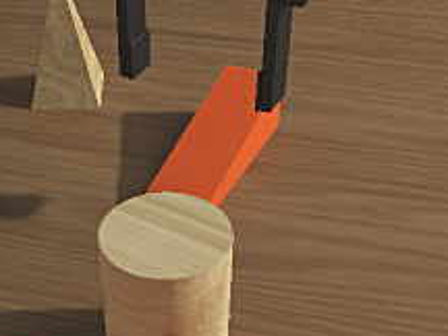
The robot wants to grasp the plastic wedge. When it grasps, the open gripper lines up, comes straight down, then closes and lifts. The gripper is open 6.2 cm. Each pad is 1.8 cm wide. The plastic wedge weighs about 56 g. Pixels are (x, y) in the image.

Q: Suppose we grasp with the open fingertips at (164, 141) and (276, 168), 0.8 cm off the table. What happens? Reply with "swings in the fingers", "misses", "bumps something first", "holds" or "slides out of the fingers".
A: holds
